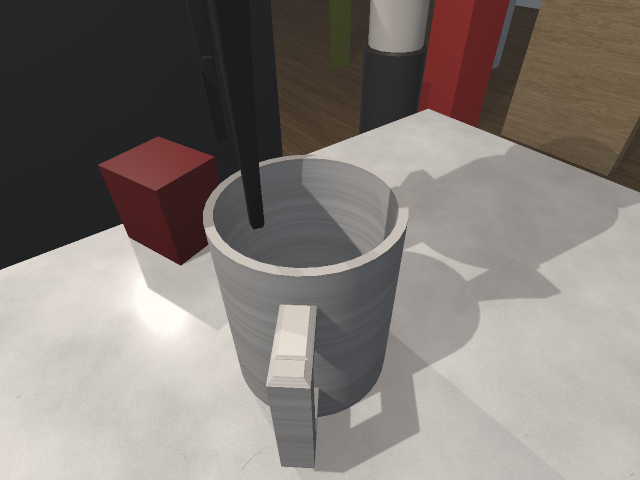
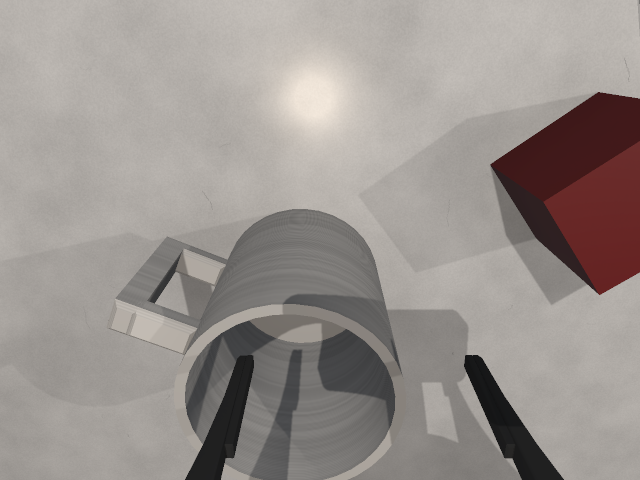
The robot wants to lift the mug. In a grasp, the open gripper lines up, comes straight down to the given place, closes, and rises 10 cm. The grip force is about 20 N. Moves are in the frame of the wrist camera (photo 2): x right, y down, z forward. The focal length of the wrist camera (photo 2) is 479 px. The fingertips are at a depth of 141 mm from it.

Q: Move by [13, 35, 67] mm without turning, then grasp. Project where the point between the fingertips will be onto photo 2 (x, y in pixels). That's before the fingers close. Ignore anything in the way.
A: [375, 402]

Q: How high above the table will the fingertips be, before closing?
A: 45 mm

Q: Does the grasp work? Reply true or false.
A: false
